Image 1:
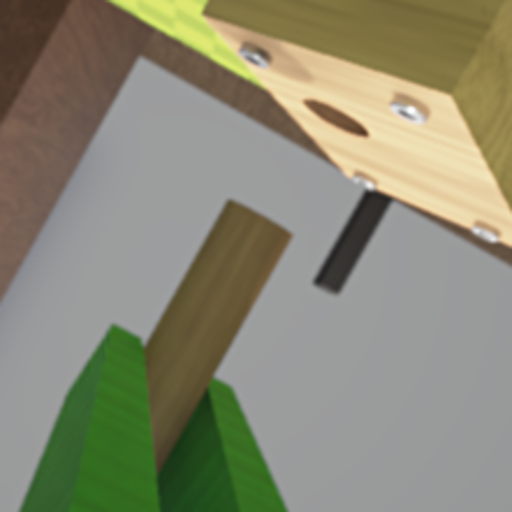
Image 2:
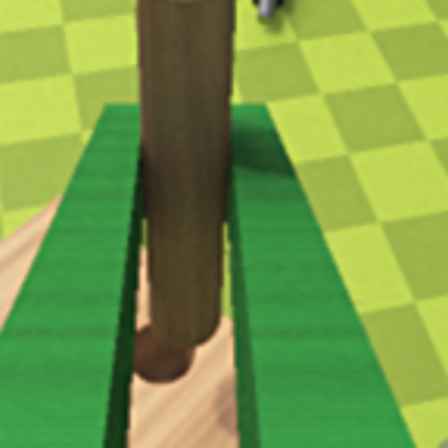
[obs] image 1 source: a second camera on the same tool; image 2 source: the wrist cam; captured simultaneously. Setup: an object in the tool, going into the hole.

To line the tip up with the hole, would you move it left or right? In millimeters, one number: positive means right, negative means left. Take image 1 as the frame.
2.0
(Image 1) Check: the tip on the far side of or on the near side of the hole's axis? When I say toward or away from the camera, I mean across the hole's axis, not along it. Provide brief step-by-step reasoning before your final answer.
Image 1: tip at (260, 217), hole at (335, 118)
Image 2: tip at (185, 315), hole at (161, 352)
Let g be the gap along the axis, d the offset away from image 1's camera, and s the offset to the right in image 1
s ≈ -2.0 mm
In image 1 it looks 14.3 mm out along the axis: 0.97 g + 0.23 d = 14.3
In image 2 it looks 4.1 mm out along the axis: 0.49 g + 0.85 d - 0.21 s = 4.1
Solving: g = 15.9 mm, d = -4.8 mm
Answer: Near side
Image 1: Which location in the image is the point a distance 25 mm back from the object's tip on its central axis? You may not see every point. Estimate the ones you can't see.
(156, 399)
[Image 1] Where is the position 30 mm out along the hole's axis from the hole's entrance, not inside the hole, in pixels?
(216, 327)
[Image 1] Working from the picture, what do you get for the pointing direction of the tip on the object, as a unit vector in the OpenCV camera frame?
[0.49, -0.87, -0.01]
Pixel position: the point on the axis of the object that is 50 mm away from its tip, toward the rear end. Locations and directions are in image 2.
(185, 8)
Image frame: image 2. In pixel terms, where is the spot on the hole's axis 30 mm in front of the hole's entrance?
(157, 218)
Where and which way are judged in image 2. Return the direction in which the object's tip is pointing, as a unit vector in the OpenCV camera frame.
[-0.02, 0.77, 0.64]
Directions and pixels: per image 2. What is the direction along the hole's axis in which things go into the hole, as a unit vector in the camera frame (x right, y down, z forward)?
[-0.02, 0.77, 0.64]
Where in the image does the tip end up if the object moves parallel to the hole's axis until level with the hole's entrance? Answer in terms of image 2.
(184, 379)
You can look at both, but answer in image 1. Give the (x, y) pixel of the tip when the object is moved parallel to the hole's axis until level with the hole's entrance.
(326, 102)
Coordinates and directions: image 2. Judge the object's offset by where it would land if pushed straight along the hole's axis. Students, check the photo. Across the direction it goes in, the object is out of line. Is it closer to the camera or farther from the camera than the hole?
Closer
